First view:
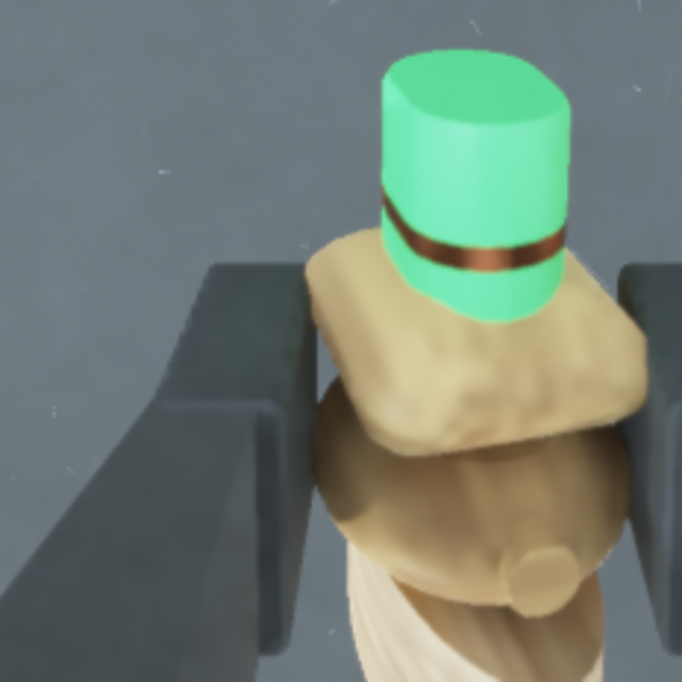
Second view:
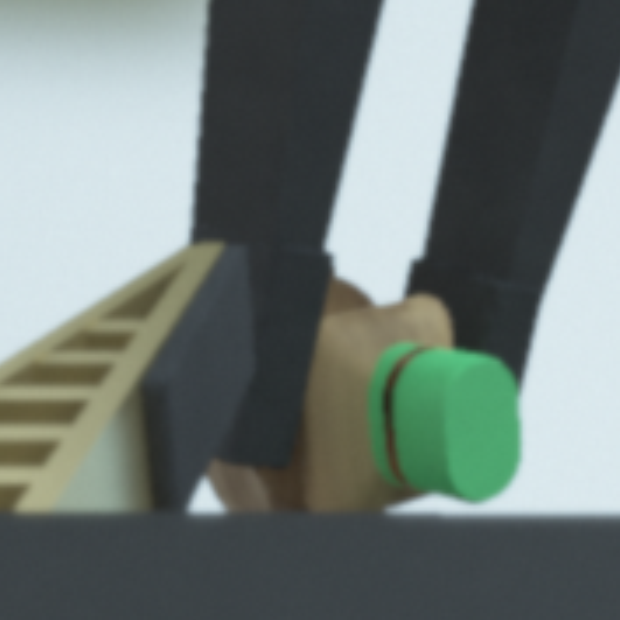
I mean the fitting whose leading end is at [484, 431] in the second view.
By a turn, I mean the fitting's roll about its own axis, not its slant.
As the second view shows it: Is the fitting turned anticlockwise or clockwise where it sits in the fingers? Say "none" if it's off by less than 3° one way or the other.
anticlockwise

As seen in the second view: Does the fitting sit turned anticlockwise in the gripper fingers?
yes

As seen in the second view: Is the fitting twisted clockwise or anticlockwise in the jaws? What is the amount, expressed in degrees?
17° anticlockwise
